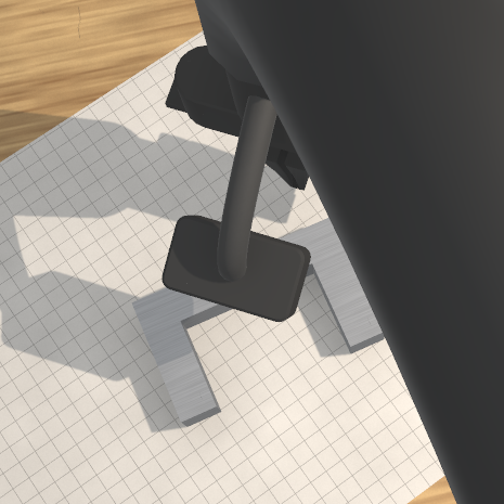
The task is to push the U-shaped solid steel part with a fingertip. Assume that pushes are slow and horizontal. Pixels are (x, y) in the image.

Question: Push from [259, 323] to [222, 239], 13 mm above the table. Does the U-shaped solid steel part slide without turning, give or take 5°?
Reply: Yes
